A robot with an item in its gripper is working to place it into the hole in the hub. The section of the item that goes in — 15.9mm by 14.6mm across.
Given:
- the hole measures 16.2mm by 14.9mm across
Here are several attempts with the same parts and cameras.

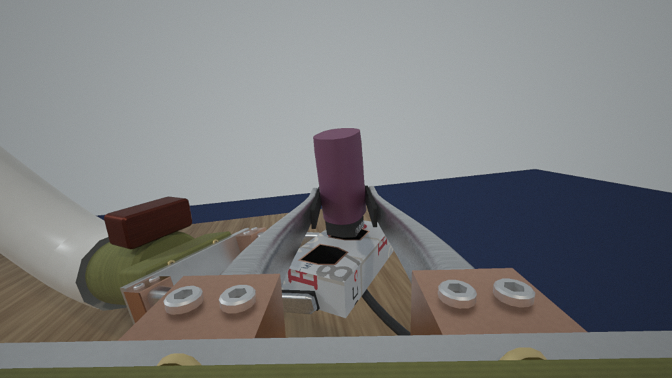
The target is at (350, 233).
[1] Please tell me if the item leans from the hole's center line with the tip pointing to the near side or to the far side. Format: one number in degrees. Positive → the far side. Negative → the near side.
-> 9
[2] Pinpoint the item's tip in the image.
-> (346, 229)
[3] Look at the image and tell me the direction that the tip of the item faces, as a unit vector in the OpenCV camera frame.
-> [0.10, 0.92, 0.38]
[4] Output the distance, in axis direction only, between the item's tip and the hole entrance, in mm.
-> 1.9 mm

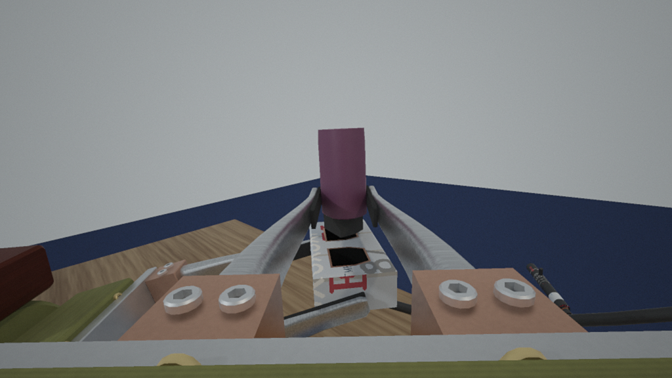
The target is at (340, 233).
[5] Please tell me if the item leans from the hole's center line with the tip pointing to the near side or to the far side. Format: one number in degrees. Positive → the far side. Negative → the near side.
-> 0
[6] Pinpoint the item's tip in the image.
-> (344, 229)
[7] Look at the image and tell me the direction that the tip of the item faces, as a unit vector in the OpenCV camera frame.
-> [0.05, 0.98, 0.22]
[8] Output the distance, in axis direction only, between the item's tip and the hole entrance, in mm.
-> 2.3 mm

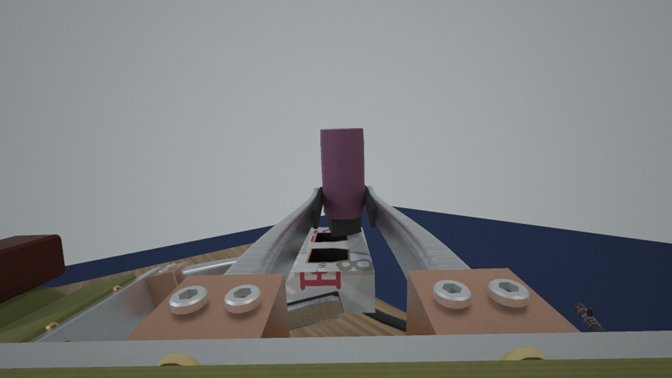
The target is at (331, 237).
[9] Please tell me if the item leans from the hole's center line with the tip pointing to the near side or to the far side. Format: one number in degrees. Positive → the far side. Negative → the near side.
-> 7
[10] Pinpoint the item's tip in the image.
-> (344, 229)
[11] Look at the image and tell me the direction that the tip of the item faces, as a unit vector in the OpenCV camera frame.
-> [0.04, 0.97, 0.23]
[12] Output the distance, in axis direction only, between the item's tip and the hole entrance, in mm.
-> 2.0 mm

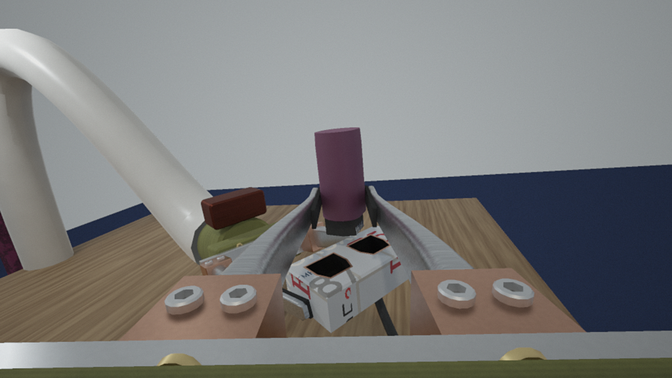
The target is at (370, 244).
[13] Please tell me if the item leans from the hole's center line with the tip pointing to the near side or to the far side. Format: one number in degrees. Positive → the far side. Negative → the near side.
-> 0
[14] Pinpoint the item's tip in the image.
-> (346, 229)
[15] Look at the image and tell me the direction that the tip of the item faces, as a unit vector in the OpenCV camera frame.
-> [0.09, 0.96, 0.27]
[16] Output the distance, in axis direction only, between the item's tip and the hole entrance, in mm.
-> 7.2 mm

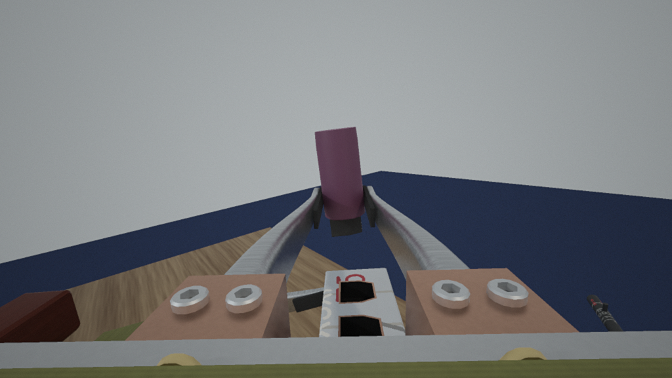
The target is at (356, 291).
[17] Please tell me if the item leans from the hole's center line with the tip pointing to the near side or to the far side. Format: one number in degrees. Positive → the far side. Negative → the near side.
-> 0
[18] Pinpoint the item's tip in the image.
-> (347, 229)
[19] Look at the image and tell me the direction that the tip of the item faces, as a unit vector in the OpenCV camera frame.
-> [0.12, 0.97, 0.22]
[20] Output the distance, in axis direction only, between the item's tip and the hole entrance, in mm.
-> 22.6 mm

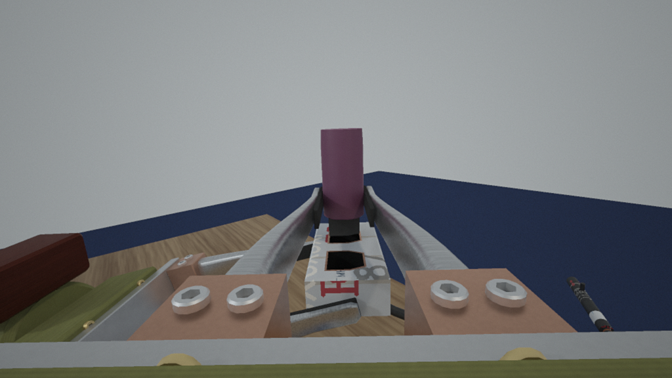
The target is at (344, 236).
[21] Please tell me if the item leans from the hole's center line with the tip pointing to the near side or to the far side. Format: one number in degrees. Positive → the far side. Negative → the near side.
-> 0
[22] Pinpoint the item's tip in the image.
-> (344, 229)
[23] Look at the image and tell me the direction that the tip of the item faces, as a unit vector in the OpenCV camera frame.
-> [0.04, 0.97, 0.23]
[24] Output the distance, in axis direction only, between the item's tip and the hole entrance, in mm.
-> 3.4 mm

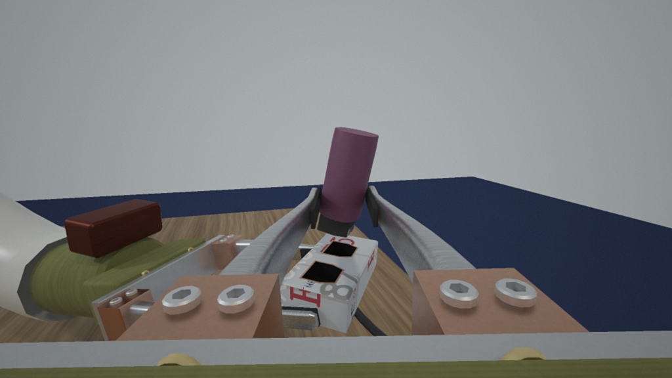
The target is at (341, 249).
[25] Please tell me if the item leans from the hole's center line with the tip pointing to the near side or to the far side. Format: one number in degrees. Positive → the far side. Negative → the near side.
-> 3
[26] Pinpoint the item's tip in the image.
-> (336, 229)
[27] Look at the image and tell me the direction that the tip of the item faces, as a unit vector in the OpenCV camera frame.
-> [-0.19, 0.94, 0.30]
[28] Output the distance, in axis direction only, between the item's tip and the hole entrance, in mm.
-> 14.8 mm

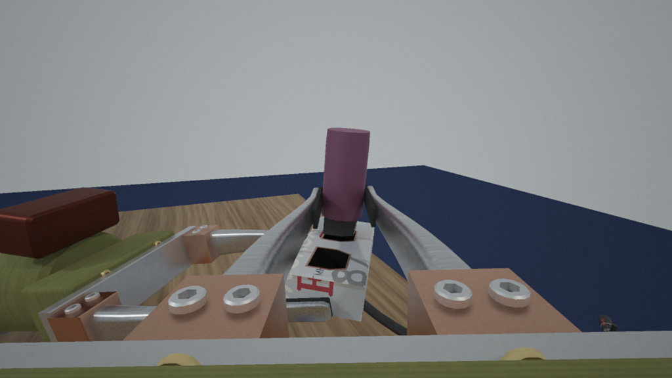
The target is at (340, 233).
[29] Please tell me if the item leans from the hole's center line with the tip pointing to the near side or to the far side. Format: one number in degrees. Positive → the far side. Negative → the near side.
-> 0
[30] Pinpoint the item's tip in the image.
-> (340, 229)
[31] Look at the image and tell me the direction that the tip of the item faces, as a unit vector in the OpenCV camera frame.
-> [-0.07, 0.96, 0.28]
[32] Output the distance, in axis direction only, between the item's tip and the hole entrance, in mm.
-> 2.3 mm
